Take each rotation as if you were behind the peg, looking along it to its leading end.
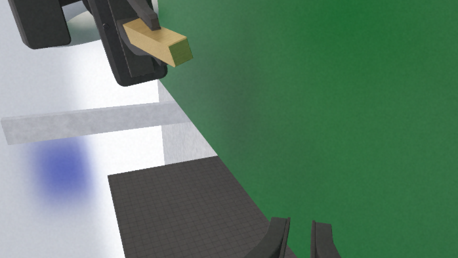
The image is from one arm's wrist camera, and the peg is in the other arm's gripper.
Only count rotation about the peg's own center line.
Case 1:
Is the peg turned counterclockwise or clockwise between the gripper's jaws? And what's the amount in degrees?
8° clockwise
